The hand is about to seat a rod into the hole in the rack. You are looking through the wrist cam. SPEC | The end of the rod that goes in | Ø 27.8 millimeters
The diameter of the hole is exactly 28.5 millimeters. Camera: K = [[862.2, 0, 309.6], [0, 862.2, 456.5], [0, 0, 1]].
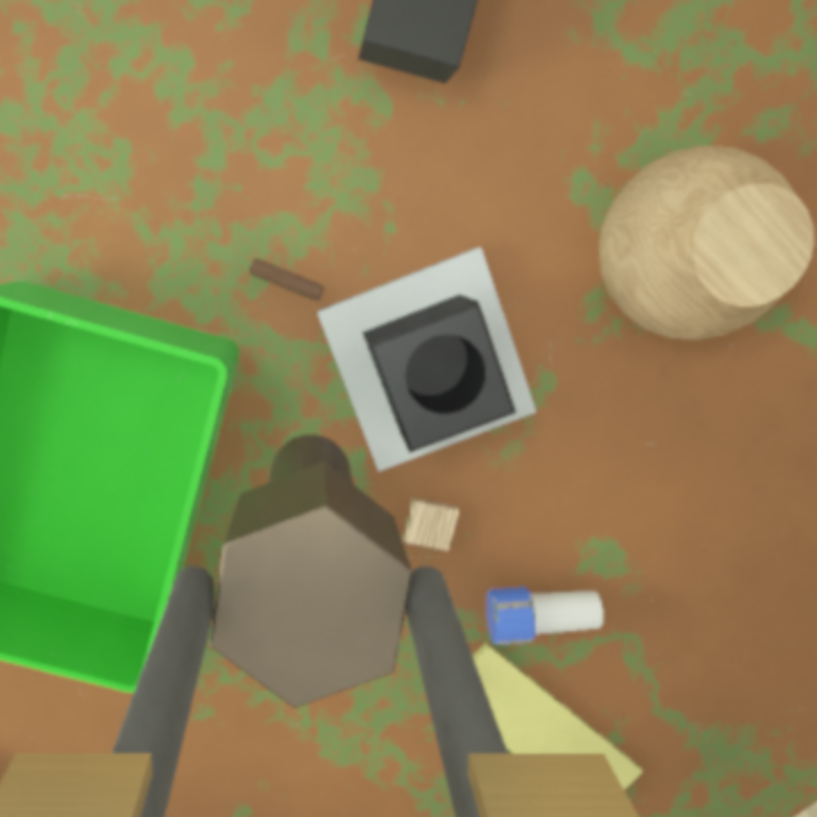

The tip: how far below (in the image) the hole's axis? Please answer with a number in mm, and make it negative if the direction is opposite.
33.1
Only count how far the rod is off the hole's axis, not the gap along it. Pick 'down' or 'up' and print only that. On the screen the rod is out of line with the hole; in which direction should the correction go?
up
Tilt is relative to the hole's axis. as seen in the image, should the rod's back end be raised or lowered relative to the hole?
it should be lowered.
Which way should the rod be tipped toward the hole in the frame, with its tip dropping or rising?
rising
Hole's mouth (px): (445,374)
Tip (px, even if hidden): (310,472)
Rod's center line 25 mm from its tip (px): (310,489)
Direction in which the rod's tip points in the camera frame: [0.00, -0.21, 0.98]
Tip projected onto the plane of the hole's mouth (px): (310,465)
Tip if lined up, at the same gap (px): (449,378)
